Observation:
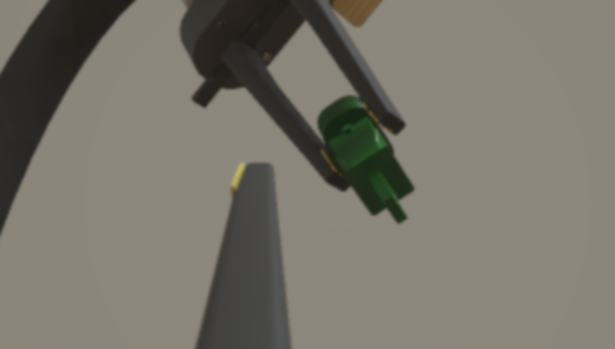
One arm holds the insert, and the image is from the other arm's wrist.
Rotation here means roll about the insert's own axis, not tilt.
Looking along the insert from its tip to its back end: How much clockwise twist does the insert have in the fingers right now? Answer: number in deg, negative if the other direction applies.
17

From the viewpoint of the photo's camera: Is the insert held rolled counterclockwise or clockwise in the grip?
Clockwise

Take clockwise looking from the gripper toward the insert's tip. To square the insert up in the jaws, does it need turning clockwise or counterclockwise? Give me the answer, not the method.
Clockwise
